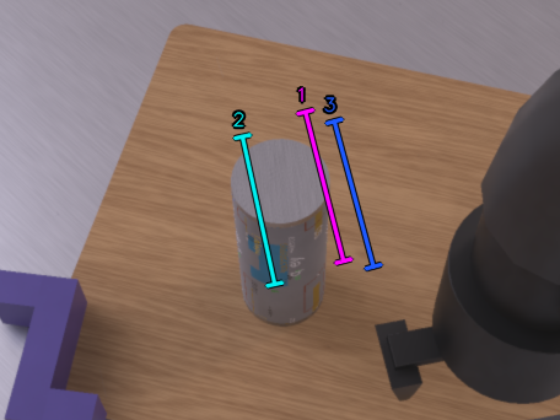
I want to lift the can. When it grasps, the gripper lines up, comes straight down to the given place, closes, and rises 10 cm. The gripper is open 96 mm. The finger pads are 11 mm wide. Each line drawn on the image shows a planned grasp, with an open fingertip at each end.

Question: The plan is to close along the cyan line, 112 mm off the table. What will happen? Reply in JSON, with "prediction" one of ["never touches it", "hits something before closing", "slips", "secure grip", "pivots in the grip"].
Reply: {"prediction": "secure grip"}
